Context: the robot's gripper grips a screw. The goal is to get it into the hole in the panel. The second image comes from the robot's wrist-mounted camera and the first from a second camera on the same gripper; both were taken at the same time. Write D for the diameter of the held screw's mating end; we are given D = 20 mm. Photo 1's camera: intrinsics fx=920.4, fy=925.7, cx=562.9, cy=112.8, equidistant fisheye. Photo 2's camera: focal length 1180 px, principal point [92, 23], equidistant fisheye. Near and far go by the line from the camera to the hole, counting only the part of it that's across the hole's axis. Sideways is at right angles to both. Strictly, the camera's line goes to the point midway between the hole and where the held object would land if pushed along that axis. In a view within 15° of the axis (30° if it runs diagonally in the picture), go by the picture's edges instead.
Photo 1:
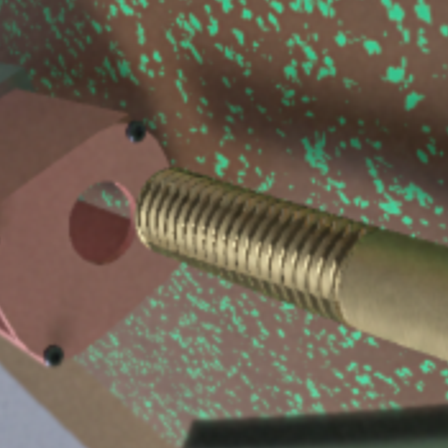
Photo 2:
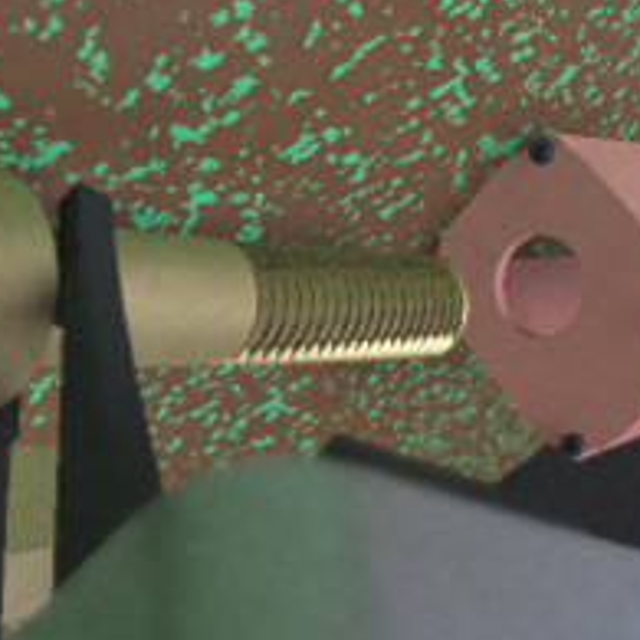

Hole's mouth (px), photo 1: [104, 223]
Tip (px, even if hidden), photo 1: [166, 209]
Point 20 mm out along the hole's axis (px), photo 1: [147, 240]
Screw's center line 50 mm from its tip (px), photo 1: [328, 265]
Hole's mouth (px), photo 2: [538, 285]
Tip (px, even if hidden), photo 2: [426, 307]
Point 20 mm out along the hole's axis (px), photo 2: [489, 290]
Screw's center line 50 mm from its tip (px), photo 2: [255, 303]
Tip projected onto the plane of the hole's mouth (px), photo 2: [502, 299]
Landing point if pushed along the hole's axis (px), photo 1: [102, 187]
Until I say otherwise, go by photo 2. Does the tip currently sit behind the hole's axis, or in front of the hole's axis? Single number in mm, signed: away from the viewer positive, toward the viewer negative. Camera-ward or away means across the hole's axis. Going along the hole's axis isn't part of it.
9
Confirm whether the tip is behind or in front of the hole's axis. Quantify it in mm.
Behind, 9 mm
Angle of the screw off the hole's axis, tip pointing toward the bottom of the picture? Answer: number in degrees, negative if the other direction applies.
3.6
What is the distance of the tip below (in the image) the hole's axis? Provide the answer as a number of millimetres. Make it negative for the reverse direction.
2
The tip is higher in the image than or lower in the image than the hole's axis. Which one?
Lower
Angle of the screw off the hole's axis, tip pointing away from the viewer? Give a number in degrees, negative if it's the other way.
1.8
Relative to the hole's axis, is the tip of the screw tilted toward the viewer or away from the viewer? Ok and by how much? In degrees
Away, 1.8°
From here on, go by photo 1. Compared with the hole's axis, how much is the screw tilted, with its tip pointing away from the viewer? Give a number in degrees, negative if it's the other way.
-3.9
